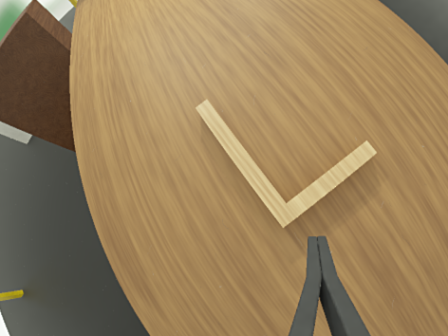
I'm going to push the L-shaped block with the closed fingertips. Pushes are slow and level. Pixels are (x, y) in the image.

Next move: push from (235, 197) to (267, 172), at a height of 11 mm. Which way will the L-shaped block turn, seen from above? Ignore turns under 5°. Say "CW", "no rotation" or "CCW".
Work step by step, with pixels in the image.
In the image, it goes mostly right.
The center of mass is at (276, 165).
The push's line passes through the center of mass.
Pushing right, through the center of mass, slides it with almost no turn.
Answer: no rotation
